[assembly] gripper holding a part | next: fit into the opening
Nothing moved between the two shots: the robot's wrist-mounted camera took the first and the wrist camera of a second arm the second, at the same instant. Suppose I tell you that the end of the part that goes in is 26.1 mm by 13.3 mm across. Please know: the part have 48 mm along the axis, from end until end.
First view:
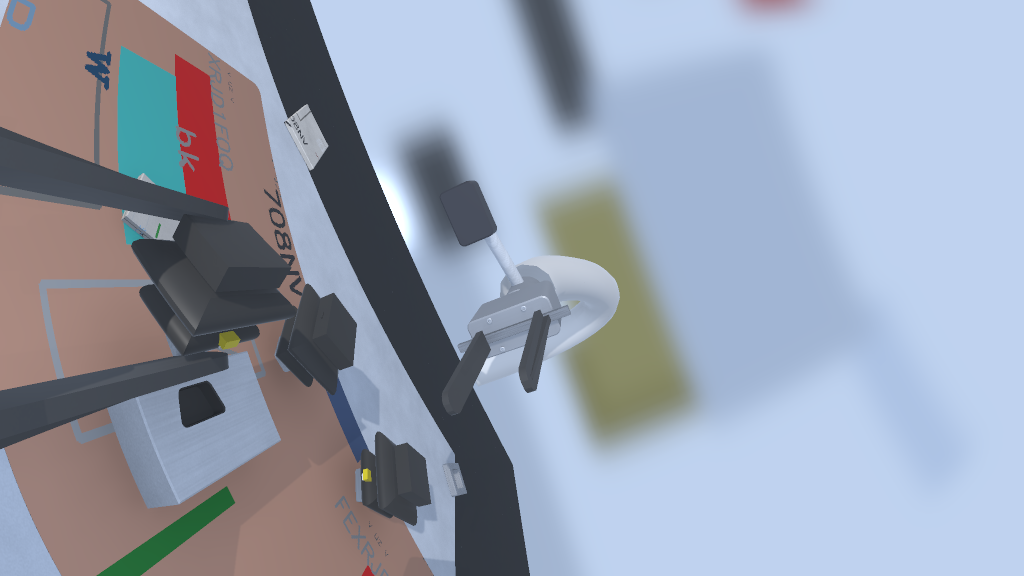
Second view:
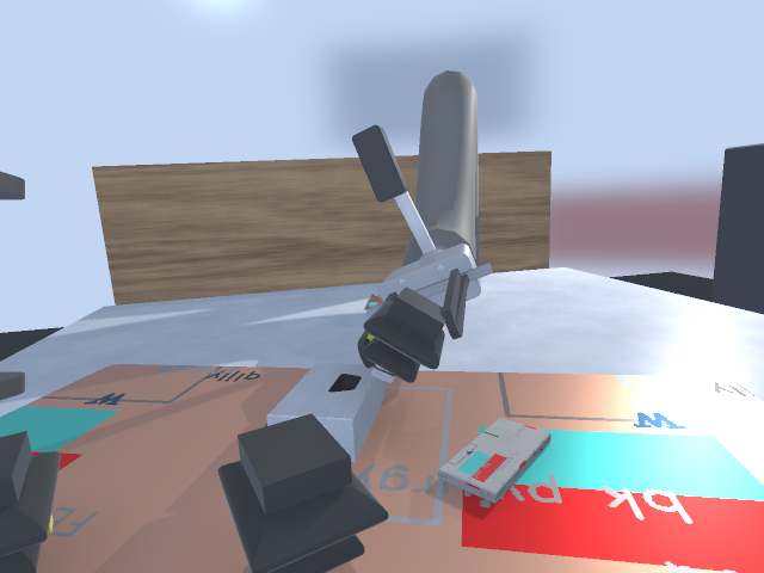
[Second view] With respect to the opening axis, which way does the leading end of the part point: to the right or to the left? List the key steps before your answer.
Leading end at [384, 372]
30 mm back along its center line: [408, 330]
If it were straight, that would be at [381, 323]
The difference has a component of 26.3 px to the right
At about 1.73 px/mm, that's 26.3 / 1.73 = 15.2 mm
Its back end leans asin(15.2 / 30) = 30° that way, so its leading end points to the left
Final answer: left
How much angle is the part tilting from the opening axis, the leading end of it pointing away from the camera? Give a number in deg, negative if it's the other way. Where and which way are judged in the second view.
+6
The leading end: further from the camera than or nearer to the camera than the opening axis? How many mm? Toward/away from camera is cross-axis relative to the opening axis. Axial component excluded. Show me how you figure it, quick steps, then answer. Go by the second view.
The second view: leading end at [384, 372], opening at [346, 382]
The first view: leading end at [188, 342], opening at [200, 402]
Let g be the gap along the axis, d the offset away from the second view's camera, and s the offset to the right in the second view
s ≈ 22.8 mm
In the second view it looks 3.6 mm out along the axis: 0.92 g + 0.39 d - 0.02 s = 3.6
In the first view it looks 3.4 mm out along the axis: 0.68 g - 0.71 d - 0.18 s = 3.4
Solving: g = 6.3 mm, d = -4.5 mm
Final answer: 4.5 mm nearer
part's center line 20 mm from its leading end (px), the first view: [207, 303]
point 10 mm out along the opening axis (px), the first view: [215, 396]
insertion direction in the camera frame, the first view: [-0.94, 0.35, 0.03]
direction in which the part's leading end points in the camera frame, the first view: [-0.63, 0.78, 0.07]
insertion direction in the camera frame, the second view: [0.05, 0.98, 0.19]
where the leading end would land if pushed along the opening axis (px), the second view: [384, 382]
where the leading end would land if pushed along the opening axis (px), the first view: [179, 347]
